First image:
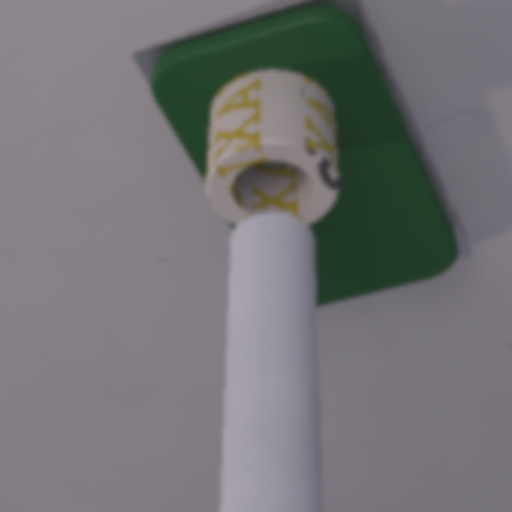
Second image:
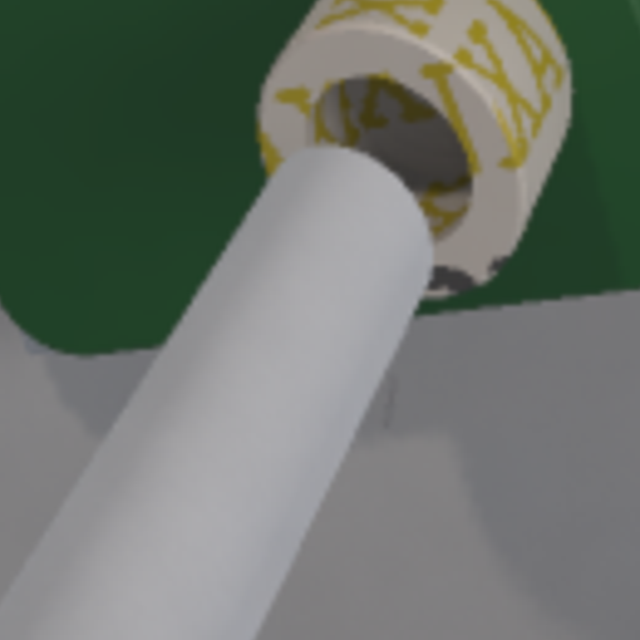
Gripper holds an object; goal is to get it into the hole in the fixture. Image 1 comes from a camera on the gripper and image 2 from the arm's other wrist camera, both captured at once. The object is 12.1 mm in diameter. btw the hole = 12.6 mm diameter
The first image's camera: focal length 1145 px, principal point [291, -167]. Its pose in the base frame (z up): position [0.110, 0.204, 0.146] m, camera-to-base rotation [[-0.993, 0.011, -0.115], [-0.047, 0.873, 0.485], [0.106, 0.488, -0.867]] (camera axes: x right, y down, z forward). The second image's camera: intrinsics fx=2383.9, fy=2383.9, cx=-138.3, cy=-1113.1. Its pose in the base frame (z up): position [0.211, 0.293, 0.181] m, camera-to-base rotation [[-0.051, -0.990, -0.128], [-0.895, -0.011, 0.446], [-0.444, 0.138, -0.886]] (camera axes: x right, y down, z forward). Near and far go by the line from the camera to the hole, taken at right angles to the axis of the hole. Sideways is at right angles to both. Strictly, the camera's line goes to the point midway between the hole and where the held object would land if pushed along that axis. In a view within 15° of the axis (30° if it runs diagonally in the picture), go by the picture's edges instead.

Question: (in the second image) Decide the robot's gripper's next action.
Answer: It's lined up and straight, so slide it straight in.
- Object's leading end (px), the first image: [272, 241]
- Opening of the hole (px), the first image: [272, 189]
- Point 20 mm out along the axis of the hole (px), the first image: [272, 303]
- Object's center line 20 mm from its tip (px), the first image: [272, 367]
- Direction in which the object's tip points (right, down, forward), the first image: [-0.01, -0.52, 0.85]
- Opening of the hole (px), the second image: [387, 162]
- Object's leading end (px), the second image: [347, 231]
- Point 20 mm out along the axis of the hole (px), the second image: [300, 316]
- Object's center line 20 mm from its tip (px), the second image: [252, 402]
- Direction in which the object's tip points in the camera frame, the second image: [0.48, -0.05, 0.88]
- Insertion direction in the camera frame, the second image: [0.48, -0.05, 0.88]
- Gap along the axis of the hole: 9.5 mm
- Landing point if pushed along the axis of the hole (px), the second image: [387, 162]
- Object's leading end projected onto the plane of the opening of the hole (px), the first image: [272, 189]
